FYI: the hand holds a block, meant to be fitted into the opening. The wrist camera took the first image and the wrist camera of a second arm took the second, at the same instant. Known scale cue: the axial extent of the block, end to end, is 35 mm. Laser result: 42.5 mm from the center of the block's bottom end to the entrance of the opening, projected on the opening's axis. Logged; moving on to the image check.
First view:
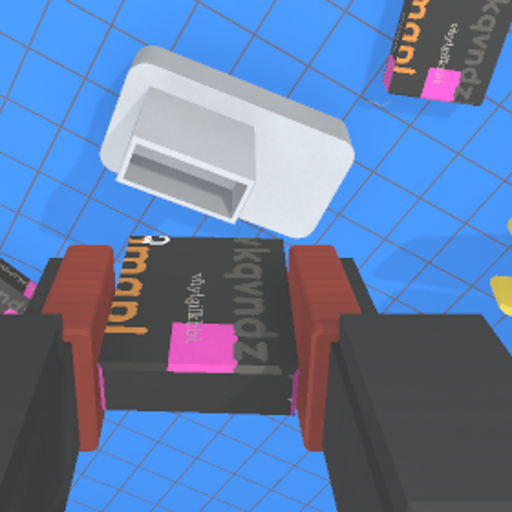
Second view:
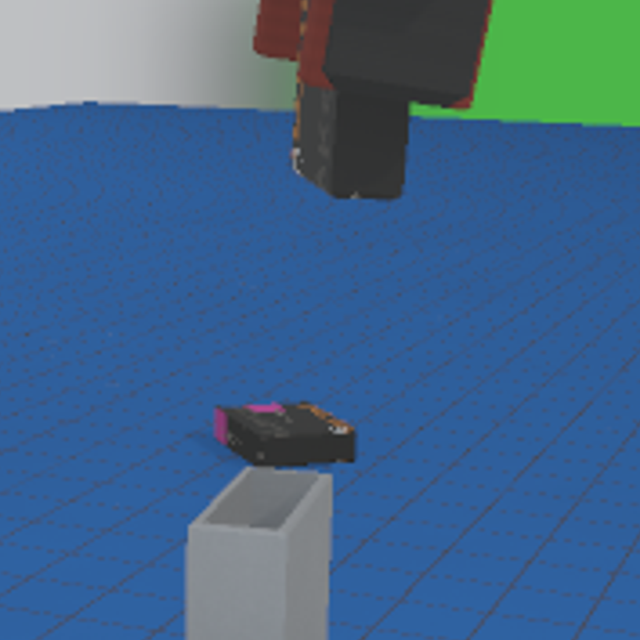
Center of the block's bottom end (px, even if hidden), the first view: (206, 255)
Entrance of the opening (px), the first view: (185, 182)
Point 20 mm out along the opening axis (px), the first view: (178, 225)
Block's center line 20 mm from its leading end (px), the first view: (201, 324)
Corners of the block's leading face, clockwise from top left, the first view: (135, 237), (278, 239), (276, 274), (137, 271)
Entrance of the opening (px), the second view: (264, 497)
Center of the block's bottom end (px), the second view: (343, 186)
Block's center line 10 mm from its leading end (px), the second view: (349, 103)
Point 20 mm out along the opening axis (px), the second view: (268, 353)
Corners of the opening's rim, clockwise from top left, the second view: (251, 469), (321, 474), (278, 529), (201, 522)
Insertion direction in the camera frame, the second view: [-0.02, 0.94, 0.34]
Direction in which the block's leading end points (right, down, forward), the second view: [-0.06, 0.93, 0.35]
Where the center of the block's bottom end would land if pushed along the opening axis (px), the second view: (330, 511)
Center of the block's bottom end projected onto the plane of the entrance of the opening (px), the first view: (215, 153)

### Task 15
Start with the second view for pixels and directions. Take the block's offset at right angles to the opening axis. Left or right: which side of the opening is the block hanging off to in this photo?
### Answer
right

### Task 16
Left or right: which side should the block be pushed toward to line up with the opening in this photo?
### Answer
left

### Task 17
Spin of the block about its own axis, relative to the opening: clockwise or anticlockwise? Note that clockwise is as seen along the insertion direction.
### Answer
Anticlockwise

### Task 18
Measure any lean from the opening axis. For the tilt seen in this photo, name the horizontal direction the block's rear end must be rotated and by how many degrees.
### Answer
Left, 2.2°

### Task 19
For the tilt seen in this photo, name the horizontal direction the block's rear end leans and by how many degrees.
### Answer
Right, 2.2°

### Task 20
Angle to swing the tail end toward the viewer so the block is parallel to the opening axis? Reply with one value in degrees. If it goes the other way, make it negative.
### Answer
-0.4

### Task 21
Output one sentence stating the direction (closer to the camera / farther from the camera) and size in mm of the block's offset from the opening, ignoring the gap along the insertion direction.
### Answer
The block is 5.6 mm closer to the camera.

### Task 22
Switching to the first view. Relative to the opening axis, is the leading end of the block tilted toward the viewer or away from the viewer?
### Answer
Away

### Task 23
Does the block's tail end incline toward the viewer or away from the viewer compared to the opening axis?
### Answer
Toward
